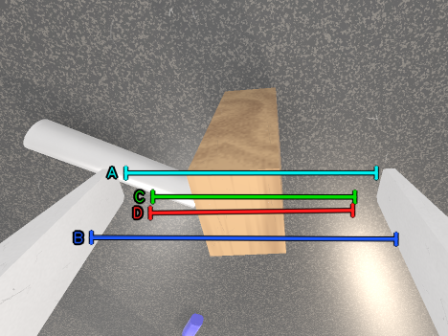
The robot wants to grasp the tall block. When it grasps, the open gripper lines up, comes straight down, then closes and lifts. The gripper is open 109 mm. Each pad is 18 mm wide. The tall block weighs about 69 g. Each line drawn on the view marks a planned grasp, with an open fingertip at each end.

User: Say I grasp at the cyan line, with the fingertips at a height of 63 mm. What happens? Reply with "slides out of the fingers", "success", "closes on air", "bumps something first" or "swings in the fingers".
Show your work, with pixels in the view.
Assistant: Open fingertips: (125, 173) and (376, 172)
Way in: clear.
The fingers overlap it by 18 mm from their tips.
Width at the pads: 32 mm
Once gripped, the pads press on it head-on.
Weight: about 69 g
Center of mass: (249, 155), 7 mm horizontally from the middle of where it's gripped
The pads can hold that.
Answer: success
